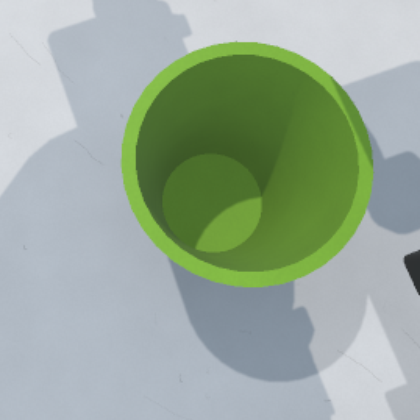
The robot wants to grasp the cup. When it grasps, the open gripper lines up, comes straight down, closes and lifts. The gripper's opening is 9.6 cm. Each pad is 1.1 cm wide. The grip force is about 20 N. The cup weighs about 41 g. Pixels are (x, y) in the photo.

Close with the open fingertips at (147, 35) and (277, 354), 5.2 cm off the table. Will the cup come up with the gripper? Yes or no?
Yes
